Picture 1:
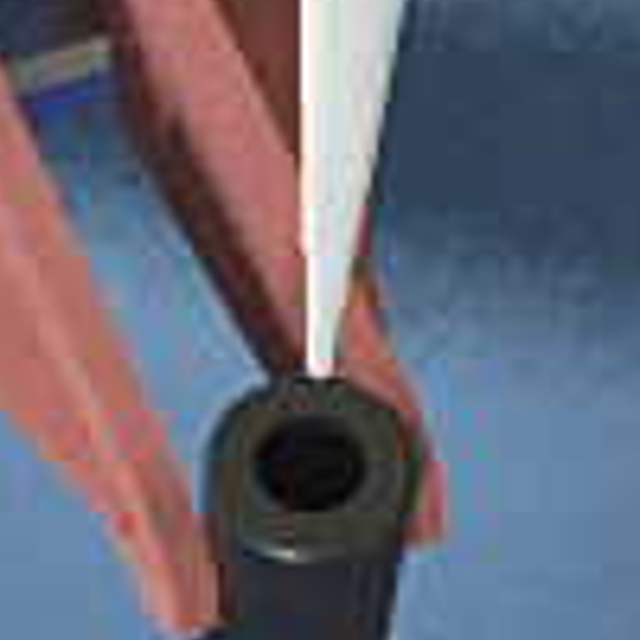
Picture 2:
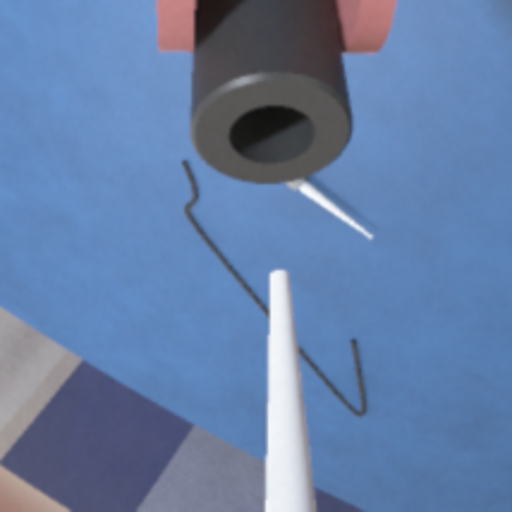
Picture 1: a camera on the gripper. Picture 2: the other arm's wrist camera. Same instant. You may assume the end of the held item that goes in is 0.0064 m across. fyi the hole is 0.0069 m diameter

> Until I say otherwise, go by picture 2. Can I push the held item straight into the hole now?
Yes. It's lined up and straight, so guide it straight in.
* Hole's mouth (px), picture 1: (310, 463)
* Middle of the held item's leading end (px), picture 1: (319, 367)
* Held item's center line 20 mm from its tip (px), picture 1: (336, 184)
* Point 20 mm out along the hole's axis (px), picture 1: (323, 311)
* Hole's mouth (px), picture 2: (272, 135)
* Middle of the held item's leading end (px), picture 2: (279, 275)
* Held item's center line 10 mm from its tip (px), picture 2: (286, 404)
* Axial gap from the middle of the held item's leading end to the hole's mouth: 13 mm
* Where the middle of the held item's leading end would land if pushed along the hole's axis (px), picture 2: (271, 136)
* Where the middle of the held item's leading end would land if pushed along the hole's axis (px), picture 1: (310, 464)
